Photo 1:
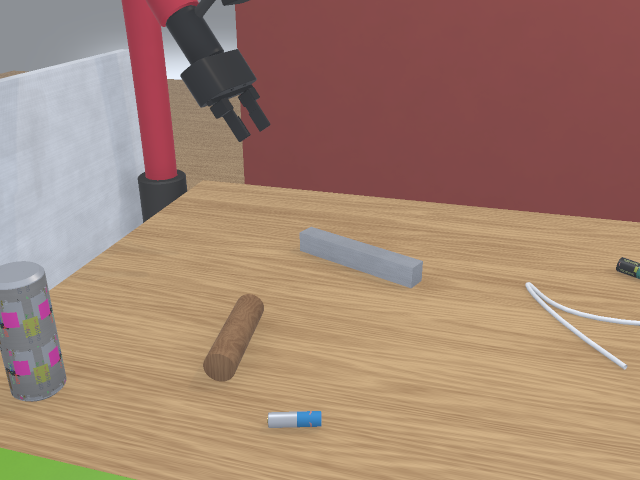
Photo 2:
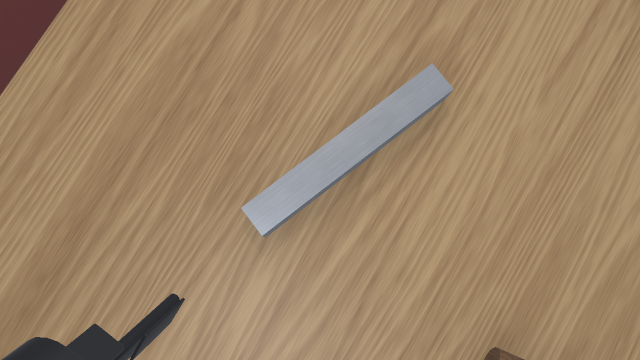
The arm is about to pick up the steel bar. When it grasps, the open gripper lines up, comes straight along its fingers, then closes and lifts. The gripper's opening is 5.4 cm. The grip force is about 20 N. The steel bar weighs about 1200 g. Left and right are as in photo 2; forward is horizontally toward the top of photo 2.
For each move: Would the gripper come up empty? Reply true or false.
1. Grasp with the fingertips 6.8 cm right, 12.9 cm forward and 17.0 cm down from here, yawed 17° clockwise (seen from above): false
